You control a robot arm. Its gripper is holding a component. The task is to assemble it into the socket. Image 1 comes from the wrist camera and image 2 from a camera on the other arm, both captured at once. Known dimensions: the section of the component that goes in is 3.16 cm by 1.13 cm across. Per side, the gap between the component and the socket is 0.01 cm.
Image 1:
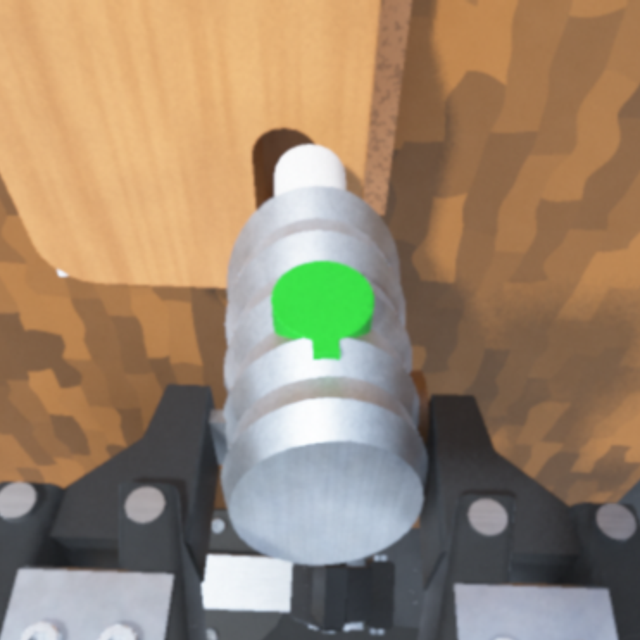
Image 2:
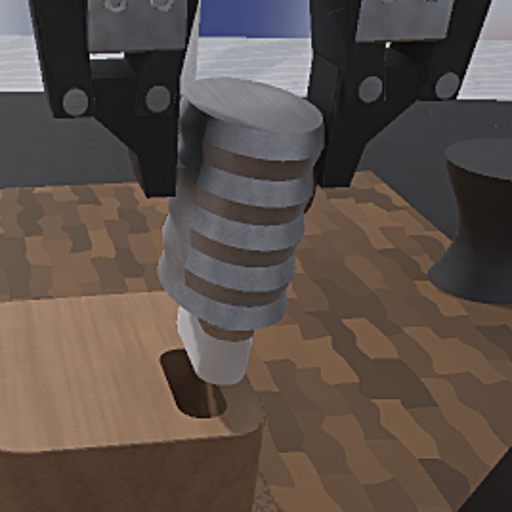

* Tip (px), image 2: x=208, y=351
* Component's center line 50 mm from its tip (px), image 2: x=246, y=133
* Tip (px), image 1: x=309, y=218
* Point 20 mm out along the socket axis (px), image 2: x=197, y=305
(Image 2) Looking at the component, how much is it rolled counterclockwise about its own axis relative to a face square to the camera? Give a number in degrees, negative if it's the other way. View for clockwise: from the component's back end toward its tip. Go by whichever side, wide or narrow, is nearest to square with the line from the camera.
19
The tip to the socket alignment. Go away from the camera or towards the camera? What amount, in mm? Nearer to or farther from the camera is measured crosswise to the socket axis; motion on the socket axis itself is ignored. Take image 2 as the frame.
Towards, 4 mm
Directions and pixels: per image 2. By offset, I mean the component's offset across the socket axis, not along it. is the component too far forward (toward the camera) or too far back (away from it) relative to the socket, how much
too far back, 4 mm
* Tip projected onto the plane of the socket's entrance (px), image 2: x=206, y=374
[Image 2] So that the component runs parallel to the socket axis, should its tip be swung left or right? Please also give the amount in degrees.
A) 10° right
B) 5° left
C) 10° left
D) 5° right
D
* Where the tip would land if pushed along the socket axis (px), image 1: x=310, y=194
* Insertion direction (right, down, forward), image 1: [0.03, -0.86, 0.52]
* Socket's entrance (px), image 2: x=191, y=381
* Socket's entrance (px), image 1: x=287, y=204
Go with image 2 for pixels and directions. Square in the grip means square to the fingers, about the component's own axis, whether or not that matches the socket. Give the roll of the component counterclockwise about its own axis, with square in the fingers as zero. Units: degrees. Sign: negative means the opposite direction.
0
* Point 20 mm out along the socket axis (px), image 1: x=280, y=286
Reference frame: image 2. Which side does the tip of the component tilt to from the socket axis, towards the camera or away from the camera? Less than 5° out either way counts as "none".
none
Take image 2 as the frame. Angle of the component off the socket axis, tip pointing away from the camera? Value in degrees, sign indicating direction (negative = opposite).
-1
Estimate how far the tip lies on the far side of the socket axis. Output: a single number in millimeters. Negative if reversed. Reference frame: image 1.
-3
